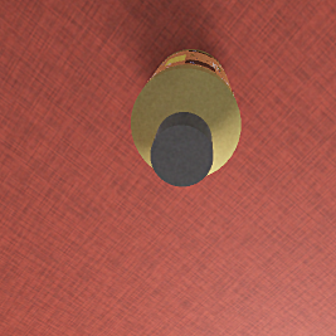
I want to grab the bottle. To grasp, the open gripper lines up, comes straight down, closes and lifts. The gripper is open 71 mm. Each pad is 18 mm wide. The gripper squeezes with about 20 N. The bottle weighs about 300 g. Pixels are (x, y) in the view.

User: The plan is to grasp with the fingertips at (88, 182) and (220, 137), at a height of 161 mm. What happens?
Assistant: It's held firmly, and lifts cleanly.
